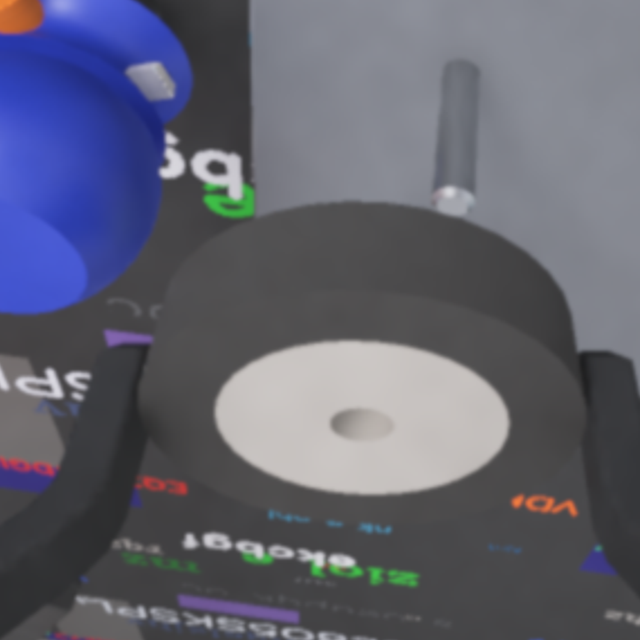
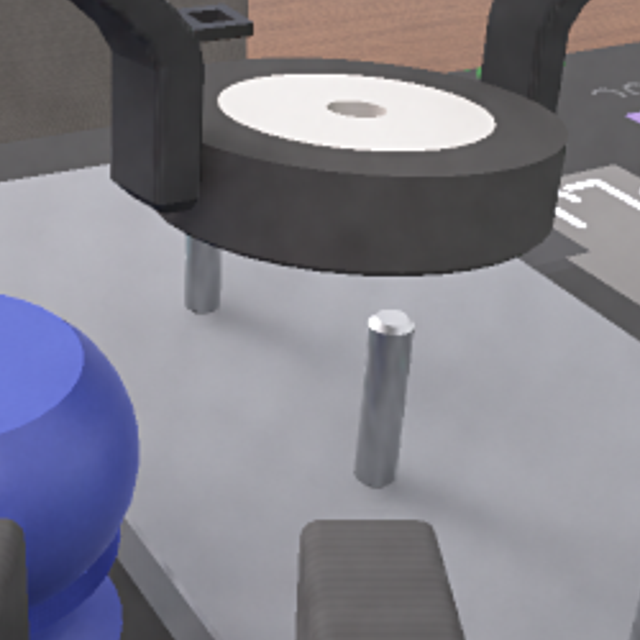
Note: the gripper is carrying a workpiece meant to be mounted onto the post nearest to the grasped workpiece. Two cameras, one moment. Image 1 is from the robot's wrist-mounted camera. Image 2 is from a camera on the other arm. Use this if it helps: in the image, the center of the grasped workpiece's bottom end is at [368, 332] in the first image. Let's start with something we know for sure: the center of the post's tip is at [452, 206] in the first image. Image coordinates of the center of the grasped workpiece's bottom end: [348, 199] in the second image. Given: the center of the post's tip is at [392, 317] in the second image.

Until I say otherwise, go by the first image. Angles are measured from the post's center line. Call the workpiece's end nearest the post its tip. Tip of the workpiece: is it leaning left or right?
Left.
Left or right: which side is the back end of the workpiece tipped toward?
Right
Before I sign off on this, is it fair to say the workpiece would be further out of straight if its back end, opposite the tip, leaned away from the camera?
No
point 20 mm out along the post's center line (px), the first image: [445, 323]
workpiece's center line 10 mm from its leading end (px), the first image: [363, 401]
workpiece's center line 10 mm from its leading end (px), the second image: [354, 130]
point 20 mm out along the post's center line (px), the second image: [405, 199]
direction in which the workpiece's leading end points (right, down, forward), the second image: [-0.08, 0.90, 0.43]
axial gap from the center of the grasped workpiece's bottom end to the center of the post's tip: 22.4 mm
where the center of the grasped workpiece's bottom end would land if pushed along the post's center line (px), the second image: [337, 336]
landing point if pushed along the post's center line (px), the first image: [386, 200]
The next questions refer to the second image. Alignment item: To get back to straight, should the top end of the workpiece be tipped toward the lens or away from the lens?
The top end should be tipped 6.0° toward the lens.
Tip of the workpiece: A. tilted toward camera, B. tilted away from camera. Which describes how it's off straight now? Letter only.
A
